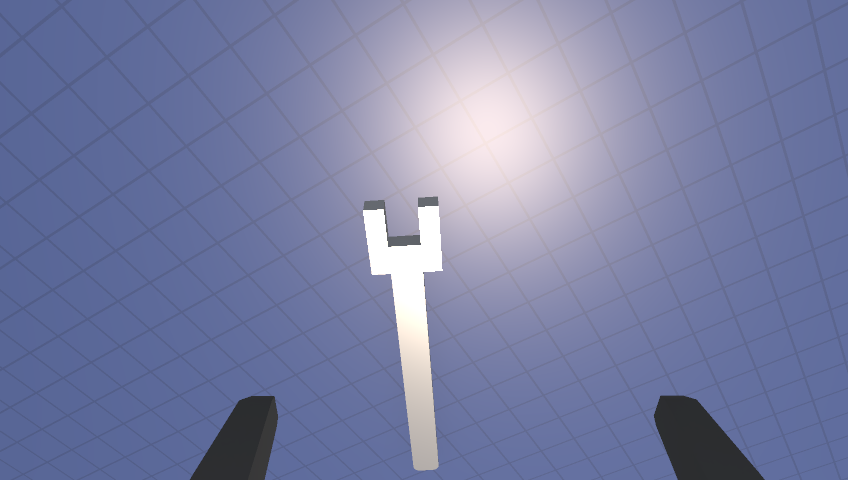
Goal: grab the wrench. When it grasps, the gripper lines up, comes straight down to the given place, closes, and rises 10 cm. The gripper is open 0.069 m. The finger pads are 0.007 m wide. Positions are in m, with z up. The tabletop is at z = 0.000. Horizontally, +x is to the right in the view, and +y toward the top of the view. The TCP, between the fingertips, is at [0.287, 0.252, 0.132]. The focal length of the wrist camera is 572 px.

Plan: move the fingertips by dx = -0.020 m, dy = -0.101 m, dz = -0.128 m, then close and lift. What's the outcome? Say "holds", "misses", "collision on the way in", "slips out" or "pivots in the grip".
holds

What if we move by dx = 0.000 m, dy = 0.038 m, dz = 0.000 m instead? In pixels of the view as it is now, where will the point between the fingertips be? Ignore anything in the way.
[478, 224]

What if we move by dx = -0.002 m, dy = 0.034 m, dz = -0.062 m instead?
[446, 110]

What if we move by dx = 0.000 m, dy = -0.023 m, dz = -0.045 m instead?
[451, 334]

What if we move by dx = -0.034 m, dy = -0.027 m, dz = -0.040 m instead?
[324, 359]
